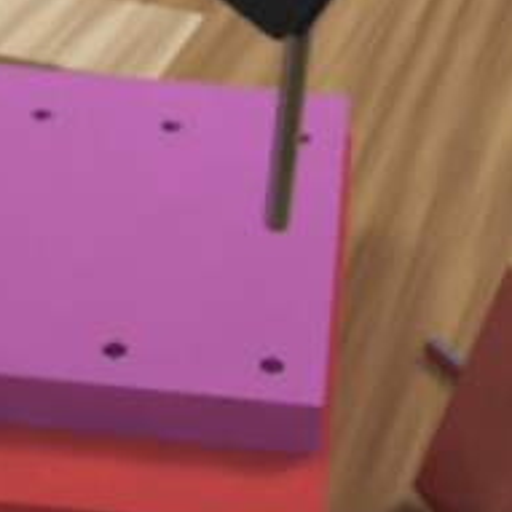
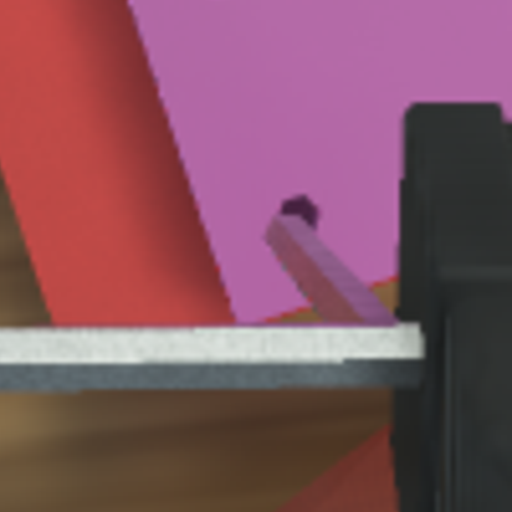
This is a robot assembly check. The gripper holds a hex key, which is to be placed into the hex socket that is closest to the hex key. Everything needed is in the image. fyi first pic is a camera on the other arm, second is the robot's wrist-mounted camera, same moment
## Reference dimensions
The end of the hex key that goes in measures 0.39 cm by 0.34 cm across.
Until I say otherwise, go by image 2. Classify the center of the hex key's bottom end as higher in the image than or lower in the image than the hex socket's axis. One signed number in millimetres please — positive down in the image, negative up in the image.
0.2

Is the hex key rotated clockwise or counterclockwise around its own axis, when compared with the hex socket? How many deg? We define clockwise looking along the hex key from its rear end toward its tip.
Can't tell exactly from this view: somewhere between 28° clockwise and 1° counterclockwise. A closer look or another angle would help.

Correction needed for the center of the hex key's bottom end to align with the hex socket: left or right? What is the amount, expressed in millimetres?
3.0 mm right

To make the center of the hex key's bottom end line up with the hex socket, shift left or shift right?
right

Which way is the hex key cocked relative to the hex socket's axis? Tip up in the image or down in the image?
up

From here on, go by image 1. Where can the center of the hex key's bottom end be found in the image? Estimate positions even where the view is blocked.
(276, 226)

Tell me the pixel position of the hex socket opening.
(271, 365)

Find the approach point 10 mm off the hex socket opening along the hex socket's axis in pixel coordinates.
(275, 310)

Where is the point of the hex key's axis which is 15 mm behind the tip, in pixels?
(286, 136)

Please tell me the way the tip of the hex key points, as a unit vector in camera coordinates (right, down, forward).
[-0.09, 0.91, 0.41]

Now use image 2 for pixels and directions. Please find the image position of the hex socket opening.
(298, 216)

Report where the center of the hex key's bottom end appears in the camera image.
(285, 235)

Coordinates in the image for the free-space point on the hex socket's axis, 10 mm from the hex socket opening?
(306, 222)

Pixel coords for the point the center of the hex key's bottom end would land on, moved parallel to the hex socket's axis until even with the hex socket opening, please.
(266, 219)

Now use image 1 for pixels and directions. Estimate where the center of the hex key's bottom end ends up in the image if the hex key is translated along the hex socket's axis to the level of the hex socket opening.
(265, 376)
